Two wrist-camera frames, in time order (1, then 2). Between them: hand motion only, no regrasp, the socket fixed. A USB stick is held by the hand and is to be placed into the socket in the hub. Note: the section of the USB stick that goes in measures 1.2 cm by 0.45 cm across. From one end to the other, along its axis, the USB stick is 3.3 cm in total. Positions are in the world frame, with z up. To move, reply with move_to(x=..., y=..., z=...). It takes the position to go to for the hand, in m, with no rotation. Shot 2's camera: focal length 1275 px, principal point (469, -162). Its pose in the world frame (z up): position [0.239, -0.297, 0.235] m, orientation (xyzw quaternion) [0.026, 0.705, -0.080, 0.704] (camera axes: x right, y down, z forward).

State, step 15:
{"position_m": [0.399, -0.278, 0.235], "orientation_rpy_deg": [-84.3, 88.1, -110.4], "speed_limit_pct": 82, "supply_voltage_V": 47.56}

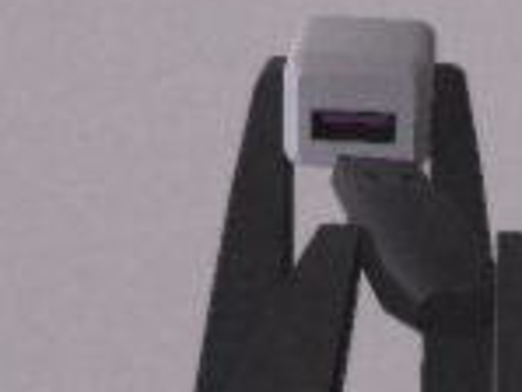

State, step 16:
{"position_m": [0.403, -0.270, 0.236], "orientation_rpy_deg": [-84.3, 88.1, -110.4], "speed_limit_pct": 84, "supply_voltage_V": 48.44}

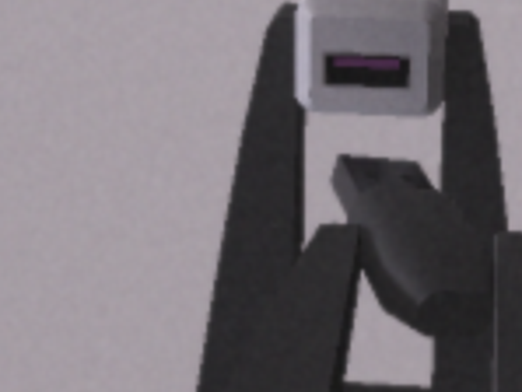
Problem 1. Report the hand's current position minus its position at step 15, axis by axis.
[0.004, 0.008, 0.001]
